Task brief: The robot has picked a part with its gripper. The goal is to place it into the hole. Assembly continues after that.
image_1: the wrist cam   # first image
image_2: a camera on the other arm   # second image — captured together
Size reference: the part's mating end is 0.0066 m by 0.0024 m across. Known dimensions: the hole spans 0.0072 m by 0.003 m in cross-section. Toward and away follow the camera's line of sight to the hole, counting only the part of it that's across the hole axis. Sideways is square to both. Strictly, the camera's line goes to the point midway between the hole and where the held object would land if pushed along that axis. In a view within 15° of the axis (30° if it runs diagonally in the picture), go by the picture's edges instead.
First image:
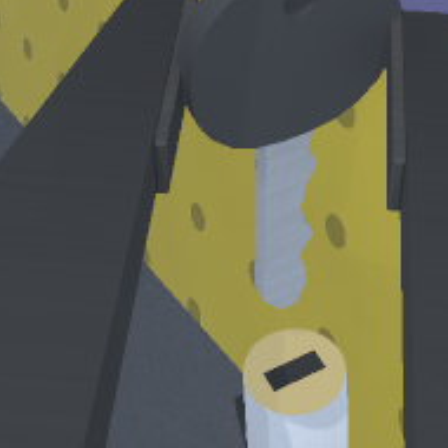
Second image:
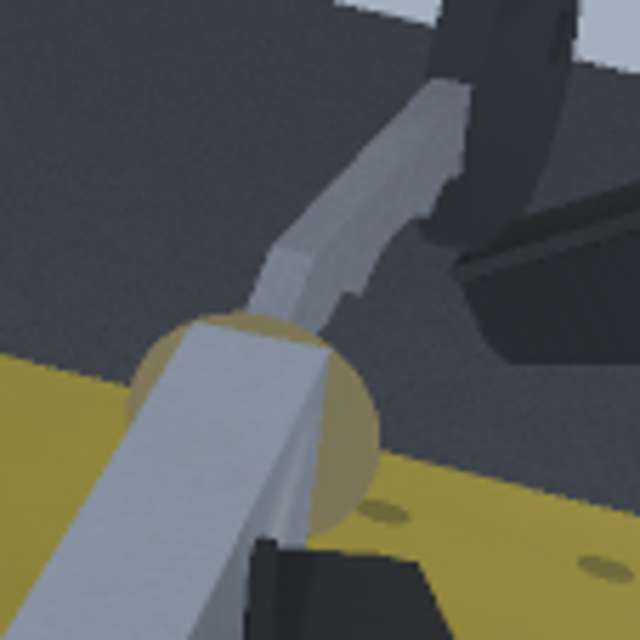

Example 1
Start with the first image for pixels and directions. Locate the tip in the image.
(284,298)
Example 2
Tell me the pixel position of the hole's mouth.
(294,370)
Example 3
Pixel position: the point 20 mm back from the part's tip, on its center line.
(287,184)
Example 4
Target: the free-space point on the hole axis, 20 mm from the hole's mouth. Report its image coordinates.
(290,246)
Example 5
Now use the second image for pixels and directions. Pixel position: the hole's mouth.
(252,430)
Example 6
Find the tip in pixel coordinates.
(267,330)
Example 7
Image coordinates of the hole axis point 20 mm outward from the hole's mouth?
(337,265)
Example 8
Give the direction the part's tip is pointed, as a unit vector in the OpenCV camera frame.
[-0.43, 0.34, -0.84]
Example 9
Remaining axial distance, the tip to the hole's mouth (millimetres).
10.4 mm
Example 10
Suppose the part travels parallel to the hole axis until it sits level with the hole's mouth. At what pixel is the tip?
(217,420)
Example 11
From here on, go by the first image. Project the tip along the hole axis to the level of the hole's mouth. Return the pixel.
(286,360)
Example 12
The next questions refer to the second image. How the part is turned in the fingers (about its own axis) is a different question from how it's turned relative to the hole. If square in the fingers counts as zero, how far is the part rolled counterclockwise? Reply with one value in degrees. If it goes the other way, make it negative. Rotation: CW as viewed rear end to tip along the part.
31
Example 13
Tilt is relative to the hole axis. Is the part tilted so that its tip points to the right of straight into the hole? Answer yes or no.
no
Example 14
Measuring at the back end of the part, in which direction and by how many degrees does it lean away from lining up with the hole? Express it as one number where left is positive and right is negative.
-7°
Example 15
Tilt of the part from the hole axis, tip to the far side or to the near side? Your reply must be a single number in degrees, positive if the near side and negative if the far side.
-4
